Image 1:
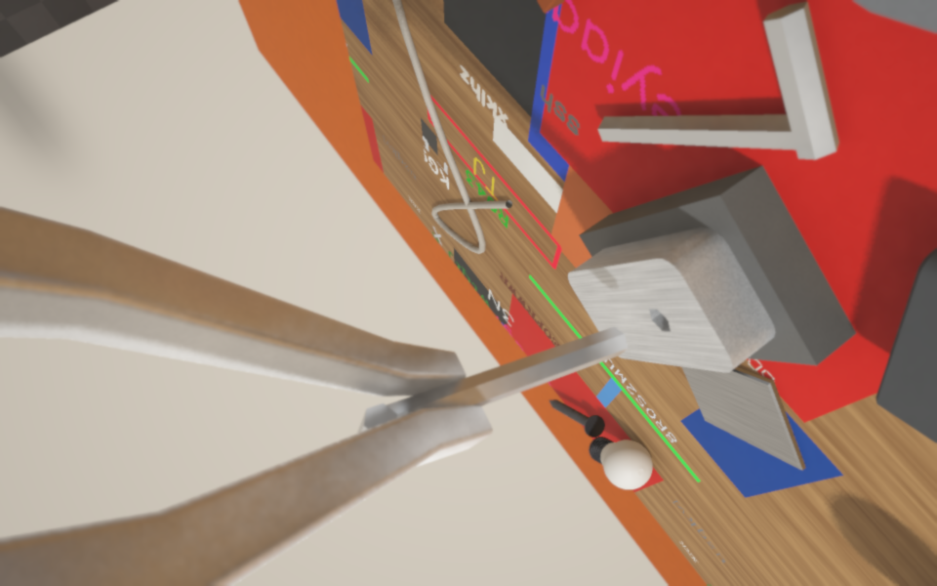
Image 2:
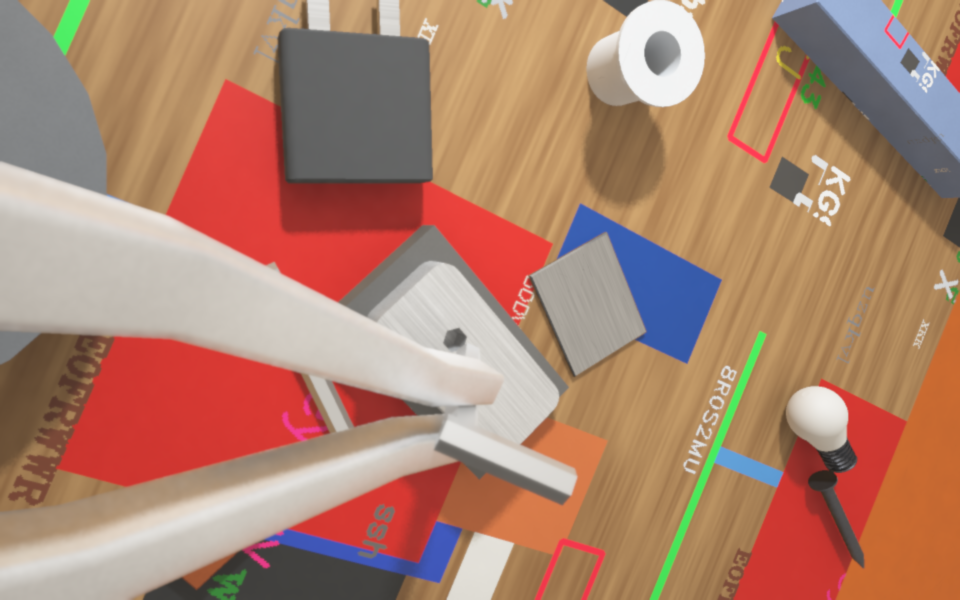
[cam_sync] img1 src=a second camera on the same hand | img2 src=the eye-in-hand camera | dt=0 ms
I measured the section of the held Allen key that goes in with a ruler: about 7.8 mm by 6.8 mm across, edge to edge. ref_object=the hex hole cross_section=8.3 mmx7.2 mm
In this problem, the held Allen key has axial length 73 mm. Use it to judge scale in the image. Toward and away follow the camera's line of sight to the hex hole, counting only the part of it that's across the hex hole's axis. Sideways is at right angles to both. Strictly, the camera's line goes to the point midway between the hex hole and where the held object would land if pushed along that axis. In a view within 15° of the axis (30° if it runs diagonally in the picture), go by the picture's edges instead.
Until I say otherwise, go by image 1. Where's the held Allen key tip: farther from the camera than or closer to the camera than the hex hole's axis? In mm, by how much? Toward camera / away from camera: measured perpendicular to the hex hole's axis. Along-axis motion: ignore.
Farther, 1.4 mm
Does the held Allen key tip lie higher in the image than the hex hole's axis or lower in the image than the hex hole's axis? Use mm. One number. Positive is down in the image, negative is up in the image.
-2.1
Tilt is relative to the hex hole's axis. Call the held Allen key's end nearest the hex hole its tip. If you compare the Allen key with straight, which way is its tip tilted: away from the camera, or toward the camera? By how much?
Away from the camera, 18 degrees
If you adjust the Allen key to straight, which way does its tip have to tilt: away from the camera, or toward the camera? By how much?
Toward the camera, 18 degrees
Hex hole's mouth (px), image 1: (659, 320)
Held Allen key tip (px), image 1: (618, 340)
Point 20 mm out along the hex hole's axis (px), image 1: (602, 362)
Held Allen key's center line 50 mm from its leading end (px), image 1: (454, 398)
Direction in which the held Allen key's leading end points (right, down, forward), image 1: [0.86, -0.24, 0.44]
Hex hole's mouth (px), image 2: (455, 340)
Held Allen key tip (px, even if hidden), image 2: (468, 355)
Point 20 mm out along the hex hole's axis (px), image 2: (477, 351)
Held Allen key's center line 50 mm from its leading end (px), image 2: (462, 408)
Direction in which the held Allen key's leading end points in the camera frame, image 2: [0.01, -0.17, 0.99]
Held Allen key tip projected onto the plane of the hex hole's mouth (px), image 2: (455, 347)
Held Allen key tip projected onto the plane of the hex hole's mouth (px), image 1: (652, 315)
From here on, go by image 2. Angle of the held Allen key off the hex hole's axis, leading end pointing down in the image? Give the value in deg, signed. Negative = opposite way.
-13
